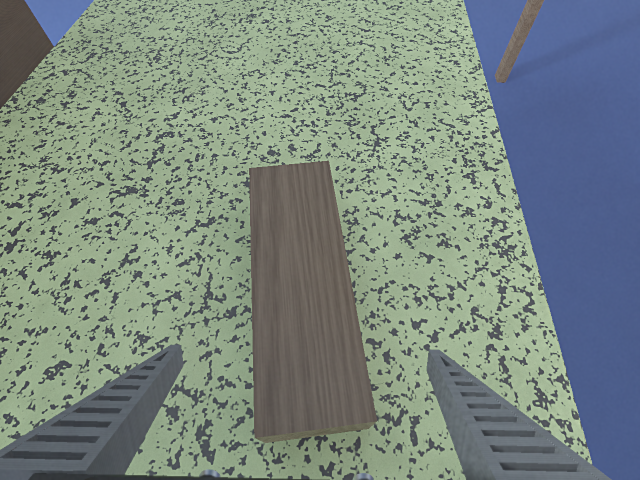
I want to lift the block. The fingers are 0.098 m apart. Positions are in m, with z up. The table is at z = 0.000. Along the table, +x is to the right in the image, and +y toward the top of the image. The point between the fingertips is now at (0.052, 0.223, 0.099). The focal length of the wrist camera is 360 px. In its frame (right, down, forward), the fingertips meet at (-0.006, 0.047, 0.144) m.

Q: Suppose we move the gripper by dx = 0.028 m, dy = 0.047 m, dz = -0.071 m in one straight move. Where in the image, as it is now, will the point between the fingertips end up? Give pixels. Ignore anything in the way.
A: (354, 311)

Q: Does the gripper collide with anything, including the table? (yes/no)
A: yes
